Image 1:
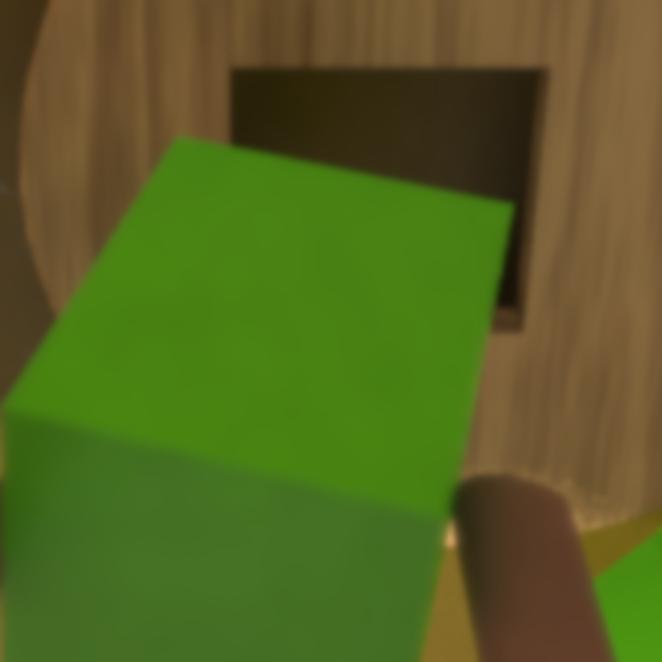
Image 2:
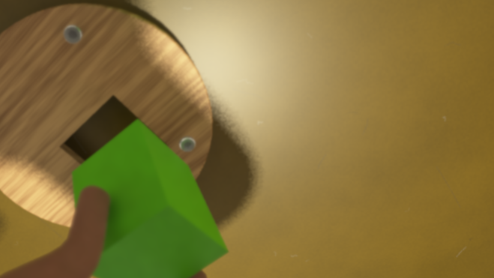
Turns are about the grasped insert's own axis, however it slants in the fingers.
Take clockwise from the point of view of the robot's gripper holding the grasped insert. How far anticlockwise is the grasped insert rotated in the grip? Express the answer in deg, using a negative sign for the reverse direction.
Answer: -4

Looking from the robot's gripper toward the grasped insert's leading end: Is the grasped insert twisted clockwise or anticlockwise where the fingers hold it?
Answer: Clockwise

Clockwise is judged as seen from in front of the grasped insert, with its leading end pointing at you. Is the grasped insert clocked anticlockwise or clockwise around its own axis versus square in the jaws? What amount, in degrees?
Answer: 4° anticlockwise
